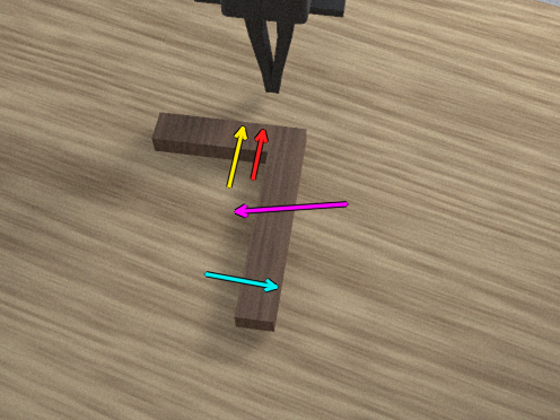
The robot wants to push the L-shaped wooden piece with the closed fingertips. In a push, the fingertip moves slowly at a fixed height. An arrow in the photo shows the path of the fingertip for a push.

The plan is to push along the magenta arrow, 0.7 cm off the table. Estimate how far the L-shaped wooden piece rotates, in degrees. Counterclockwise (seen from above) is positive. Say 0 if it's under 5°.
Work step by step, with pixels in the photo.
The push goes from (345, 204) to (236, 211).
In the photo, it goes mostly left.
The center of mass is at (251, 189).
The push's line passes below the center of mass.
Pushing left, below the center of mass, turns it clockwise.
Answer: -17
